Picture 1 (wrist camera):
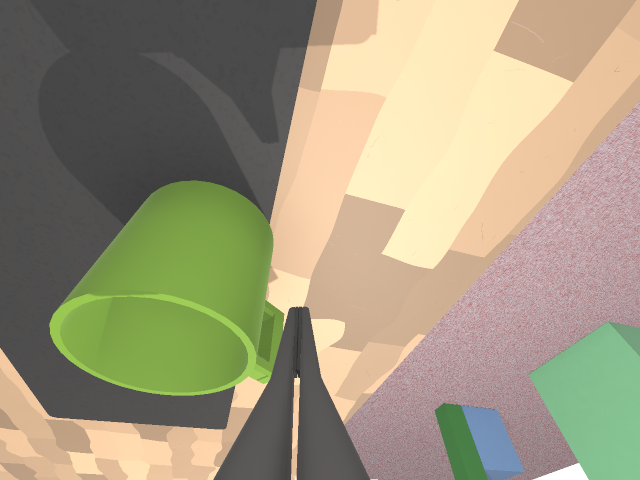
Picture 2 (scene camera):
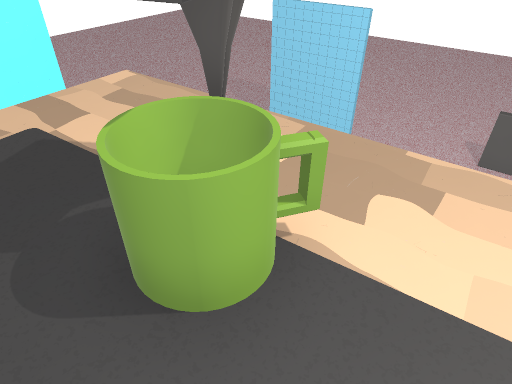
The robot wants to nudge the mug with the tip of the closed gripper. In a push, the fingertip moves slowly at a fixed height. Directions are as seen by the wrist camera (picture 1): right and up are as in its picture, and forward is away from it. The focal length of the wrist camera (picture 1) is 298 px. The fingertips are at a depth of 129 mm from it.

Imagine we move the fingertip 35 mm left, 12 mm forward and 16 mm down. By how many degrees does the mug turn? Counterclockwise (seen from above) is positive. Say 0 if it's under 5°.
-11

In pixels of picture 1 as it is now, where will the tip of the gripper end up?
(226, 339)

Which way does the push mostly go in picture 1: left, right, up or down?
left

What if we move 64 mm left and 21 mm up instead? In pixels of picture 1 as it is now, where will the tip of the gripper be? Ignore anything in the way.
(150, 261)

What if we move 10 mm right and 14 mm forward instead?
(321, 303)
